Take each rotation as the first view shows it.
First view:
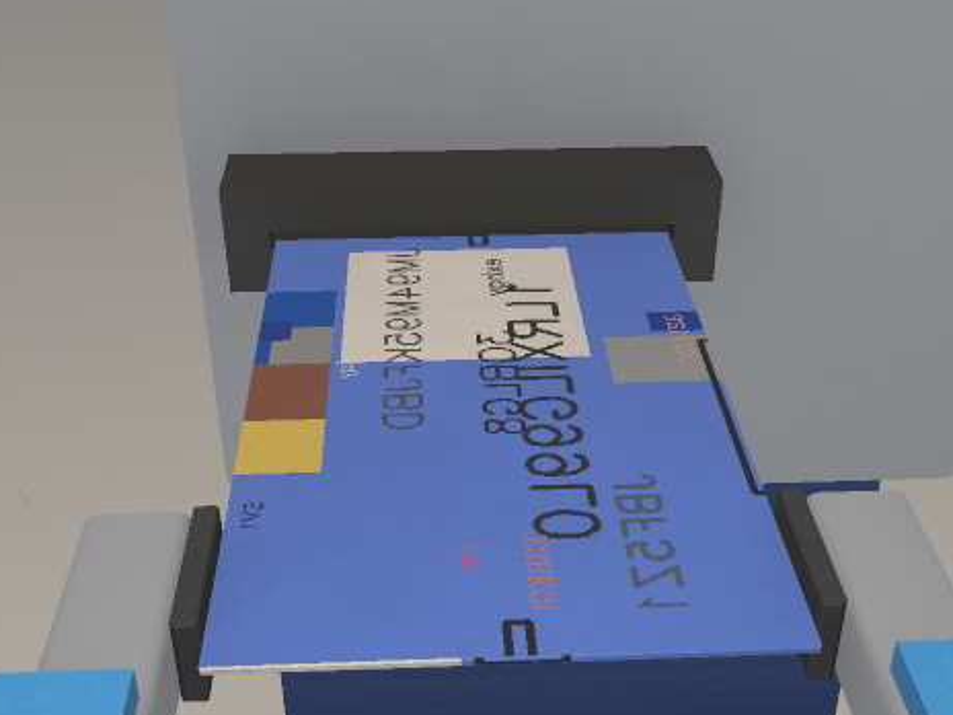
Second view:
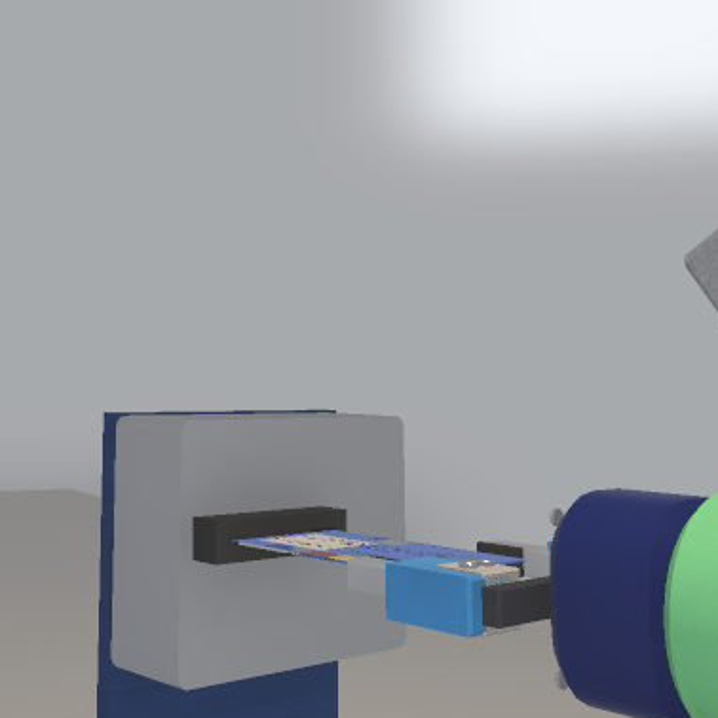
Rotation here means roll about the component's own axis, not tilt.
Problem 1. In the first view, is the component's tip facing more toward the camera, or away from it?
away
